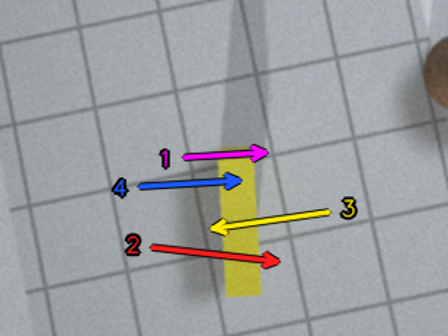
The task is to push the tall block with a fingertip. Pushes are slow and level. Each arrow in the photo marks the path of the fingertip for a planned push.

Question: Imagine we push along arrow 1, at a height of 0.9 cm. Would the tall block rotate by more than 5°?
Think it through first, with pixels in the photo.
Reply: The push goes from (185, 157) to (264, 152).
In the photo, it goes mostly right.
The center of mass is at (238, 212). Projected to the push's height, it's at (237, 203).
The push's line passes above the center of mass.
Pushing right, above the center of mass, turns it clockwise.
Answer: Yes.
